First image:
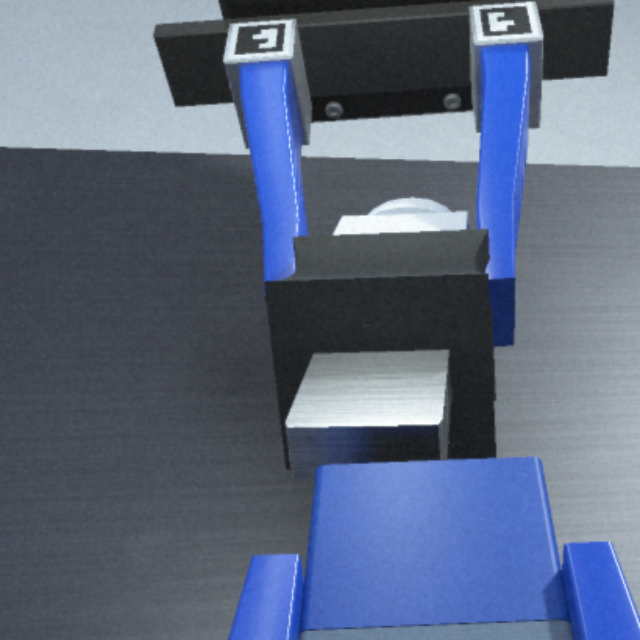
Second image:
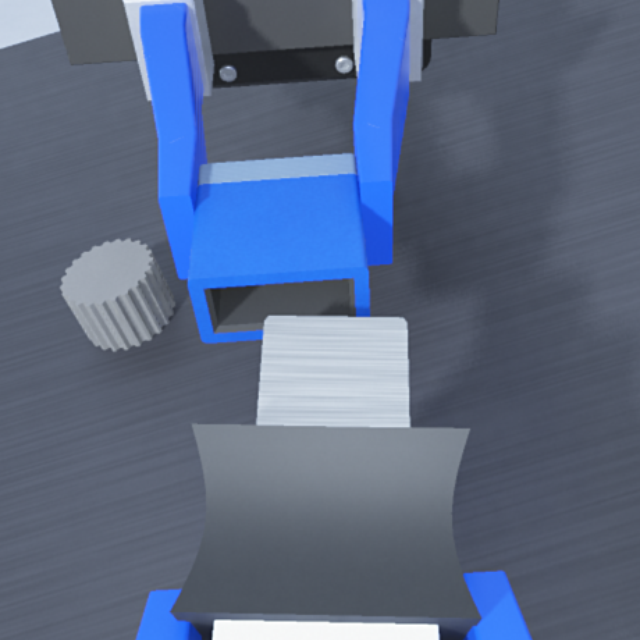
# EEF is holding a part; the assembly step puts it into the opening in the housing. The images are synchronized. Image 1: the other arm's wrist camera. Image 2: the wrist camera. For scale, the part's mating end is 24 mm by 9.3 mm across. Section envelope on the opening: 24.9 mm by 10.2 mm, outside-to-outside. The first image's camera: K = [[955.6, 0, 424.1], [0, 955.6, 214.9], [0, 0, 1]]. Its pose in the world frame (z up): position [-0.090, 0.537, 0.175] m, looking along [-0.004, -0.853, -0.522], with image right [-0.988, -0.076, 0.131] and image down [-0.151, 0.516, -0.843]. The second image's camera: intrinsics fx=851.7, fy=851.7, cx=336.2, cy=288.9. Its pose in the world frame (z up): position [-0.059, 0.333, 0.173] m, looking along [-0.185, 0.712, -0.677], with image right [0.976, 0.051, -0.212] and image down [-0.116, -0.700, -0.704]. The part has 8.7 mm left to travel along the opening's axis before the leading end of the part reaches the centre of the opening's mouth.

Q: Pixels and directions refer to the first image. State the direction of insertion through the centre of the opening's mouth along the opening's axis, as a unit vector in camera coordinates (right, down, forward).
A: [0.02, 0.49, -0.87]

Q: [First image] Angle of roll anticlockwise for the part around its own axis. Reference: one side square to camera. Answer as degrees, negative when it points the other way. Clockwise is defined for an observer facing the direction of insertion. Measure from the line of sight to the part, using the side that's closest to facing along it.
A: -16.4

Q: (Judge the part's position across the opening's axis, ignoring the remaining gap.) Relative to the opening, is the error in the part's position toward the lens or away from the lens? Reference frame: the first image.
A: Toward the lens

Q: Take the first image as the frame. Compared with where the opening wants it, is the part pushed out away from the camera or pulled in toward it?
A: Pulled in

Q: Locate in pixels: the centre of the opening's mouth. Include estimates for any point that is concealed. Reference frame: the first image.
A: (430, 505)

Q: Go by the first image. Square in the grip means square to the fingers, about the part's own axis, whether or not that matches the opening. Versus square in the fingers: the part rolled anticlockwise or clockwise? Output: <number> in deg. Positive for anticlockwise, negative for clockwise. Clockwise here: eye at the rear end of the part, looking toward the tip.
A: 0.5

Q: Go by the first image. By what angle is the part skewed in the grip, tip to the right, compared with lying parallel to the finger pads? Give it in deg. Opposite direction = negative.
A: -4.4

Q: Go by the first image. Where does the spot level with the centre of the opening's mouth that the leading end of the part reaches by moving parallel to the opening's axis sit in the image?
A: (362, 494)

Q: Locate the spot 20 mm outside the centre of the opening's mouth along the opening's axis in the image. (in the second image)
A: (282, 394)

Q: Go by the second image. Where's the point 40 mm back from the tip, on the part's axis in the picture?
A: (330, 565)

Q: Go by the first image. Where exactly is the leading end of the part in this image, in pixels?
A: (364, 451)

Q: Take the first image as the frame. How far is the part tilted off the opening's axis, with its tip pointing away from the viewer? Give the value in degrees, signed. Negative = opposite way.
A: -12.5

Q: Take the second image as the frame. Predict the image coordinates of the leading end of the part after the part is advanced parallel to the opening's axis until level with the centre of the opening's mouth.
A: (333, 293)

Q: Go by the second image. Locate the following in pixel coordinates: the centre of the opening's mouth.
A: (282, 306)

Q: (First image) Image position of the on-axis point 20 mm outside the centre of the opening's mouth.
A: (426, 412)

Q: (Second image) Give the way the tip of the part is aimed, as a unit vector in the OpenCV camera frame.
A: [0.02, -0.85, 0.52]

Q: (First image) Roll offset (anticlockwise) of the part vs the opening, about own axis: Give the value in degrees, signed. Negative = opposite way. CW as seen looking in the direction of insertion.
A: -2.1

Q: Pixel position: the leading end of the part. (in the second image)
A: (336, 329)

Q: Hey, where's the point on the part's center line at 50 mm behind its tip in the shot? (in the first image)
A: (396, 320)
